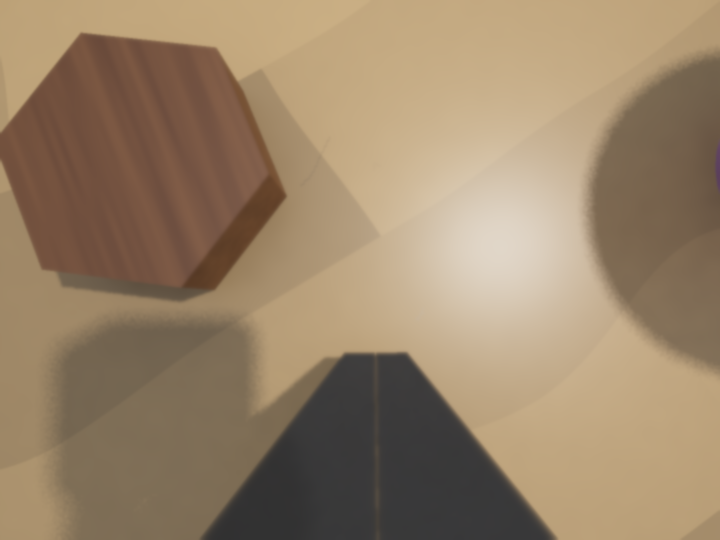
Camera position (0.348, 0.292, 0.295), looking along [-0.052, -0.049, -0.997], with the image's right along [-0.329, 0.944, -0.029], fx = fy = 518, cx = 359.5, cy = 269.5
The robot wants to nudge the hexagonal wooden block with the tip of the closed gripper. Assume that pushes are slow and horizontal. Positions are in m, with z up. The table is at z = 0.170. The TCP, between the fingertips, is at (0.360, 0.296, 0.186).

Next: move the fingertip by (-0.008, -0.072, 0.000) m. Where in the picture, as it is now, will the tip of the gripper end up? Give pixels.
(72, 218)

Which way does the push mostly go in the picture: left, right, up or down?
left

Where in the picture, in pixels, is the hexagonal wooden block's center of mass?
(152, 171)

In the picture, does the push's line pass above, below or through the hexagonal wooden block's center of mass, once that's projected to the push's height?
Below it

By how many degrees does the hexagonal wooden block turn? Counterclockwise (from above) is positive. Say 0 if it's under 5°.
-47

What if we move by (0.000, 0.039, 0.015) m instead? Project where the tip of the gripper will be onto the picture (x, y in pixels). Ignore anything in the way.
(587, 448)
